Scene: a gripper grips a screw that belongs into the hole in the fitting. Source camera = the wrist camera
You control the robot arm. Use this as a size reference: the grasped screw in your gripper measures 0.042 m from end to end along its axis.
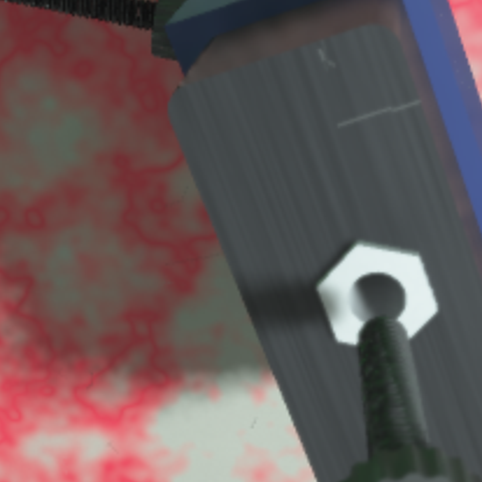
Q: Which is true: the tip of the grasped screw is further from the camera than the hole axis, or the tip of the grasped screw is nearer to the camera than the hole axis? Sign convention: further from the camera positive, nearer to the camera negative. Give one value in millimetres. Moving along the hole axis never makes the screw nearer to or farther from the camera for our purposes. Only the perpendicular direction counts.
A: 0.5
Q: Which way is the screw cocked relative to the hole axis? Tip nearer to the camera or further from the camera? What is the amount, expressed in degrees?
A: 0°
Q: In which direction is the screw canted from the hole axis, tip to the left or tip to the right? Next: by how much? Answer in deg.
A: 5° left
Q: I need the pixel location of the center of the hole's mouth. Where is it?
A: (377, 299)
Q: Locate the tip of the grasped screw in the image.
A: (382, 338)
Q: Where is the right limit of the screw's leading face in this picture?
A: (407, 339)
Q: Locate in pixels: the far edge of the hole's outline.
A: (375, 326)
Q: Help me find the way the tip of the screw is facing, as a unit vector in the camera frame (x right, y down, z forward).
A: [-0.08, -0.34, 0.94]
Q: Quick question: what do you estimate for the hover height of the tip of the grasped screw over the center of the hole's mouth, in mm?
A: 10.1
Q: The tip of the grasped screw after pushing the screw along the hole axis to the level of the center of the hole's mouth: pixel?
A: (384, 303)
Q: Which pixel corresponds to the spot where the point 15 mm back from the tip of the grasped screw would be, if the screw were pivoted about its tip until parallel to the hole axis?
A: (379, 399)
